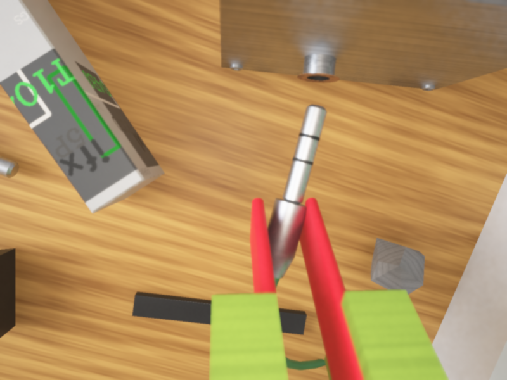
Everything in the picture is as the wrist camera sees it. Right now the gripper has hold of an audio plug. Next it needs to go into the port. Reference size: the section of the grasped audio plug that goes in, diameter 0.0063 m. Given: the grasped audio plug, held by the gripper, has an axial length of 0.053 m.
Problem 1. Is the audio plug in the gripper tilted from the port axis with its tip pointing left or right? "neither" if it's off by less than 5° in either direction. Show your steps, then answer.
Tip at x=317, y=106
50 mm back along its center line: x=275, y=264
If it were straight, that would be at x=301, y=268
The difference has a component of 26.3 px left
At about 3.23 px/mm, that's 26.3 / 3.23 = 8.1 mm
Its rear end leans asin(8.1 / 50) = 9° that way, so its tip points right
Answer: right
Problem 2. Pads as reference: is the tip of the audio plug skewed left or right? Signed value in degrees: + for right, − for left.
14
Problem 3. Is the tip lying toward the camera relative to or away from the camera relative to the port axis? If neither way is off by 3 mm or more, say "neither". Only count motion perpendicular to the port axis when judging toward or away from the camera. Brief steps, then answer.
Tip at x=317, y=106, port at x=318, y=78
Gap along the axis ≈ 9.2 mm
Pushed straight in, it lands at x=320, y=75
Its miss has a component of 3.1 px toward the camera
Scale that way ≈ 0.74 px/mm
Offset = 3.1 / 0.74 = 4.2 mm
Answer: toward
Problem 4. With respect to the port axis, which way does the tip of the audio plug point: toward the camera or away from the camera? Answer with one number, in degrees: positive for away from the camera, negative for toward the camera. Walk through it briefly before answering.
If it were straight, the audio plug would be seen about 82° from end-on
It's seen about 80° from end-on
Its rear end leans 82 - 80 = 2° toward the camera, so its tip points away from the camera
Answer: 2
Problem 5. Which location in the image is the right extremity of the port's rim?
x=329, y=78
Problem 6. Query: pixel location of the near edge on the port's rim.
x=318, y=75
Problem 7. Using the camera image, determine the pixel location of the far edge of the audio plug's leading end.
x=317, y=107
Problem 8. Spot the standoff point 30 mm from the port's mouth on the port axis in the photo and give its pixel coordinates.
x=308, y=174
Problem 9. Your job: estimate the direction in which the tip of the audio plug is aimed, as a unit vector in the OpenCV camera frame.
[0.25, -0.97, -0.08]
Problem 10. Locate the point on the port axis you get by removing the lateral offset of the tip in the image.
x=315, y=108
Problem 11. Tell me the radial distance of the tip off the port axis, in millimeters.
4.3 mm
